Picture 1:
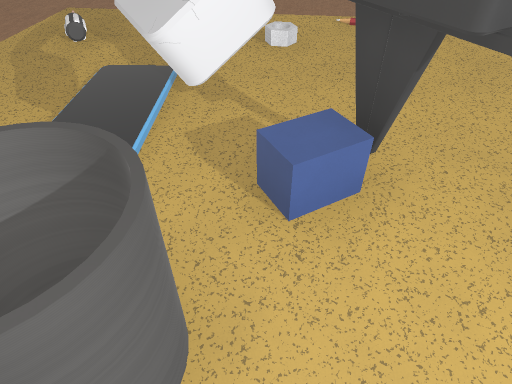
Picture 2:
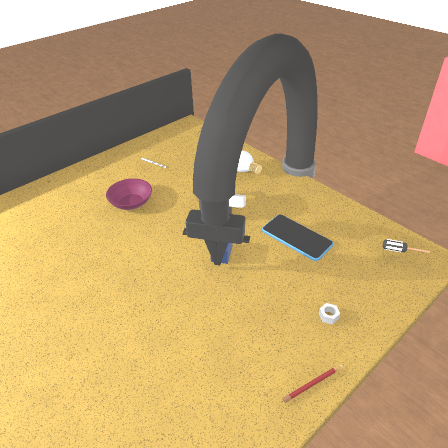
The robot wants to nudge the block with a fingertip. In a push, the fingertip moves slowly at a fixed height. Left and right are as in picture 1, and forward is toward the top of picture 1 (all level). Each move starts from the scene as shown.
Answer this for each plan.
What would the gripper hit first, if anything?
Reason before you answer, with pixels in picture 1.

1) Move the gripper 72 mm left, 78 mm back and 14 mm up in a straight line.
Path of the gripper's tip: (365, 149) to (247, 226)
Height above the table: 13 mm to 28 mm
After 16 mm, a finger hits the block at (357, 126).
Answer: The block

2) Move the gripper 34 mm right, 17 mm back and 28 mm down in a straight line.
Path of the gripper's tip: (365, 149) to (415, 200)
Height above the table: 13 mm to -15 mm
After 24 mm, a finger hits the table at (388, 175).
Answer: The table
